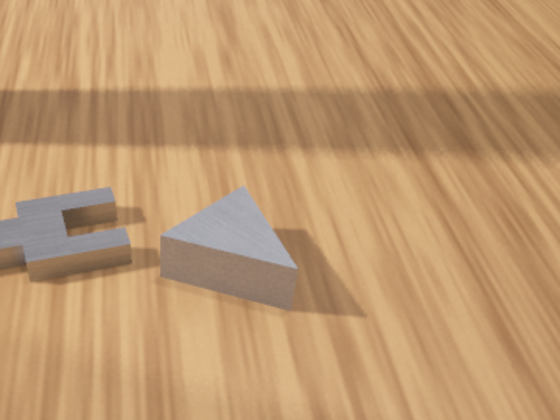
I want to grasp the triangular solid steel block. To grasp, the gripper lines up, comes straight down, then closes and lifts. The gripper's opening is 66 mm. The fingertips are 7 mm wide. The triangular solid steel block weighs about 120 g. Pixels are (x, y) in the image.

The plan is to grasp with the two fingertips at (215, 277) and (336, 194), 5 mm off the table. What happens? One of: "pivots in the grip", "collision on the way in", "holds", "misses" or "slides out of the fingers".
collision on the way in
